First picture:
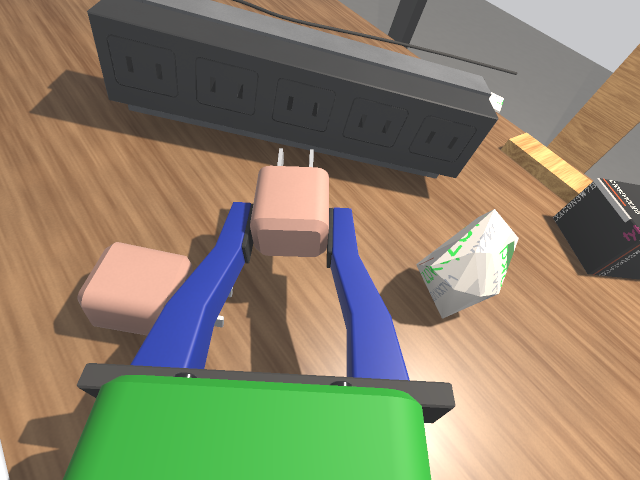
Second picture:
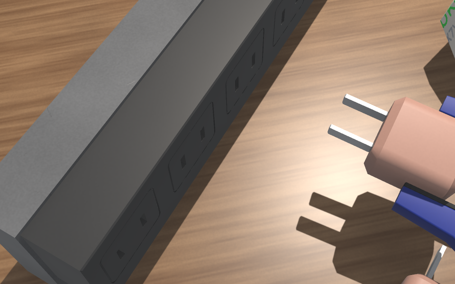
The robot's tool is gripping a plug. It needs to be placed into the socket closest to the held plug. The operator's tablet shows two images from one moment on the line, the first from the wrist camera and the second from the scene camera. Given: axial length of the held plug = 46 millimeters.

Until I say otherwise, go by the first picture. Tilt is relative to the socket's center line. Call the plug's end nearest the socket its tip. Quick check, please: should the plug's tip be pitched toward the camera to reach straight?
No
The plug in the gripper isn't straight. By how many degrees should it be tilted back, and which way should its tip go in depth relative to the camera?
4°, tip away from the camera
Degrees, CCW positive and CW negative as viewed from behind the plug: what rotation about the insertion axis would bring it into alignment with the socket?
-11°
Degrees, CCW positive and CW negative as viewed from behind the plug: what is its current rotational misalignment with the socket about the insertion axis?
11°
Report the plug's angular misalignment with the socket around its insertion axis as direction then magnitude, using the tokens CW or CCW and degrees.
CCW 11
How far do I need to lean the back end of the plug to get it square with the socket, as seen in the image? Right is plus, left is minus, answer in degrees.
-2°
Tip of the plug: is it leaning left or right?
Left.
